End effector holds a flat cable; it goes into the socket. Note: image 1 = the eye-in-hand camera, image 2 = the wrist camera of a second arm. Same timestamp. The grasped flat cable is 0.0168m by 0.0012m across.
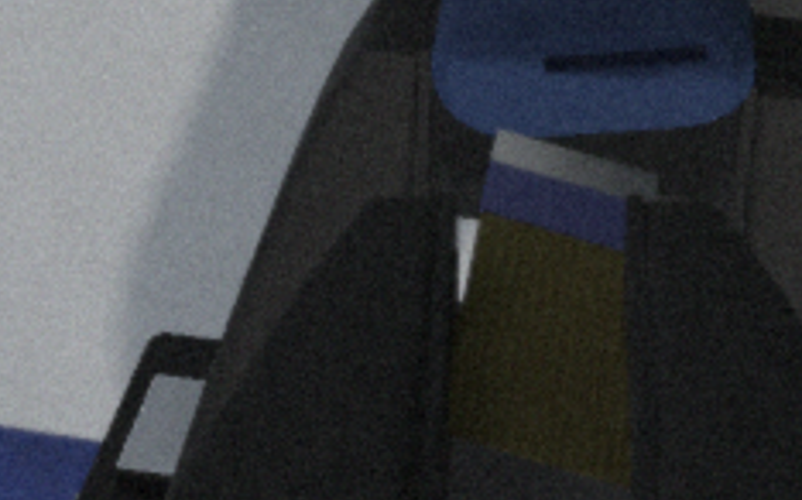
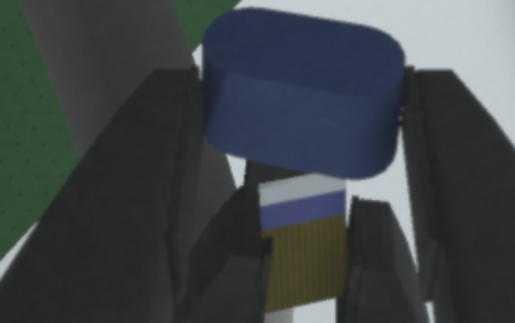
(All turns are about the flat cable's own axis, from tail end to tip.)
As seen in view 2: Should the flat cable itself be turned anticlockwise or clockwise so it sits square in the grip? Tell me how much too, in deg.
14 deg clockwise
